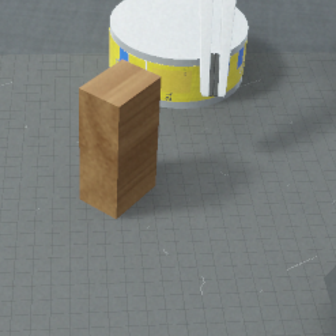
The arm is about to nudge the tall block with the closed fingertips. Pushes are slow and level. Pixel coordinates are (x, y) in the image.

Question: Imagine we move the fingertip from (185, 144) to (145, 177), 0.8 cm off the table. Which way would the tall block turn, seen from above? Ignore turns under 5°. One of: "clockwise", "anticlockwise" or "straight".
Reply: clockwise
